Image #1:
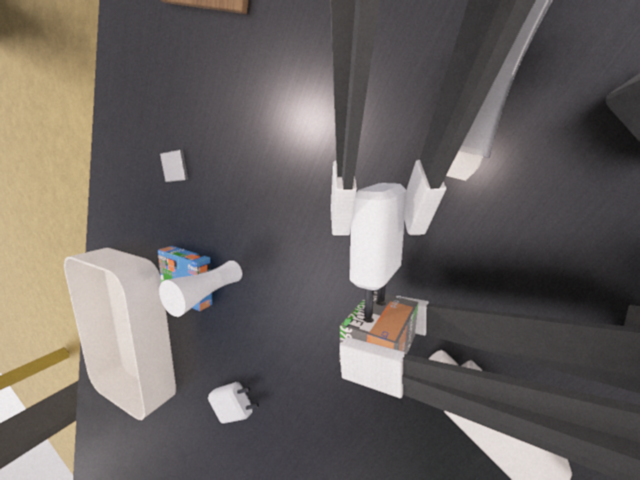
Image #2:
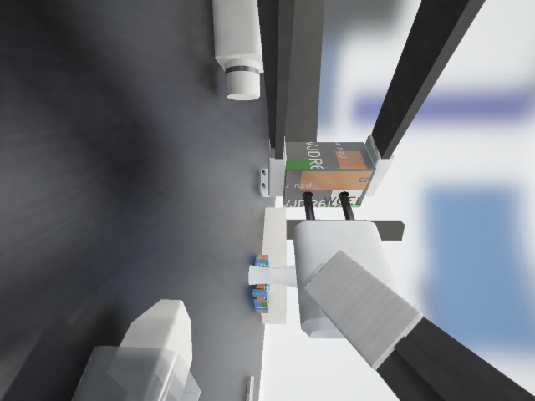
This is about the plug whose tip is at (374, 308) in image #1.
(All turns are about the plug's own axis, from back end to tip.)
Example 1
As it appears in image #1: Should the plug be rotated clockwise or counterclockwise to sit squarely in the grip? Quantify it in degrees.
counterclockwise, 31.6 deg

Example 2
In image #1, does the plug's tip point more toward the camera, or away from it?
away

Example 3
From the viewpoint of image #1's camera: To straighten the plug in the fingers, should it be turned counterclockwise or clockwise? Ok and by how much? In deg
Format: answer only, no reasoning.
counterclockwise, 31.6 deg

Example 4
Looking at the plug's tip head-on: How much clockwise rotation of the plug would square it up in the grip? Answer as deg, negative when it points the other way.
+31.6

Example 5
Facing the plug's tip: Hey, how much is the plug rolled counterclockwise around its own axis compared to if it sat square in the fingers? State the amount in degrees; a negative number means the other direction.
+31.6
